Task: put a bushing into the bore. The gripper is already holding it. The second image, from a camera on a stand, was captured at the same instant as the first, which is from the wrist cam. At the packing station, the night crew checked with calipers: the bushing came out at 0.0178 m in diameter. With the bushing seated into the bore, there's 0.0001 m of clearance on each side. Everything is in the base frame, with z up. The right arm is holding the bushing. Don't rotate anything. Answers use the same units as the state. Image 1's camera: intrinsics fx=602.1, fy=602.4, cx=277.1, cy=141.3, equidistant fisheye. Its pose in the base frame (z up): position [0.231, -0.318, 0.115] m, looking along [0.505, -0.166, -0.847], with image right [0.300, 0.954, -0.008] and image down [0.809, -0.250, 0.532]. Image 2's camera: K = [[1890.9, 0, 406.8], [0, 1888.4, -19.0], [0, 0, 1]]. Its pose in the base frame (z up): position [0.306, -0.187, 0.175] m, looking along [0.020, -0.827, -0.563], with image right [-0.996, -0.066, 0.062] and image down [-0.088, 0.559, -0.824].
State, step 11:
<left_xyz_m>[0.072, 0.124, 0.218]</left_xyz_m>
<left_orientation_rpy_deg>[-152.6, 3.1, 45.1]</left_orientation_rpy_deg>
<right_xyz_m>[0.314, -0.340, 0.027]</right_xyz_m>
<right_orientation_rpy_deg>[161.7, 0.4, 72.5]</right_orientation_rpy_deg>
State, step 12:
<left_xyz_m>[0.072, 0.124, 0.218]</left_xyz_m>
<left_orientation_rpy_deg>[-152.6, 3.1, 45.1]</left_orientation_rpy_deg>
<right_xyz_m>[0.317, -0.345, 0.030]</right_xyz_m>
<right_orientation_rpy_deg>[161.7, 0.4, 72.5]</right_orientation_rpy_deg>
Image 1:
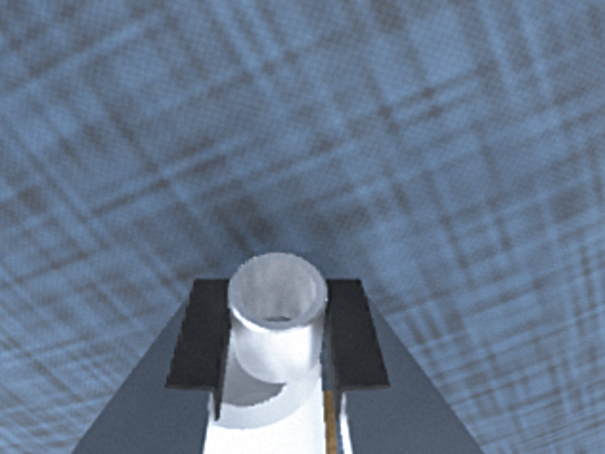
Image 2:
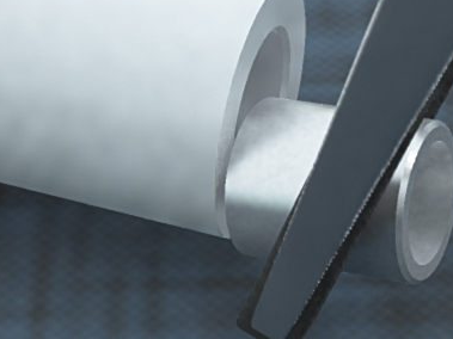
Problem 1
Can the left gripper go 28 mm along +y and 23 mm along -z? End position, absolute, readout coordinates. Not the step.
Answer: [0.072, 0.152, 0.195]

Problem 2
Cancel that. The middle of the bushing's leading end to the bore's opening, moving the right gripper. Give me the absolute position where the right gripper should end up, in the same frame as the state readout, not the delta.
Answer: [0.318, -0.352, 0.034]
